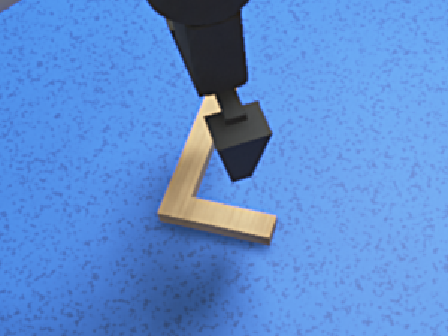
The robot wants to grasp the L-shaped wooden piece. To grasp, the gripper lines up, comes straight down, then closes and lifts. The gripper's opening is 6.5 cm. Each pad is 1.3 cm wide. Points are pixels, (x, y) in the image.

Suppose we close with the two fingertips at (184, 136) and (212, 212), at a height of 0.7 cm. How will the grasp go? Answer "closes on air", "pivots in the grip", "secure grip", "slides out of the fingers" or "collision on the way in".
collision on the way in
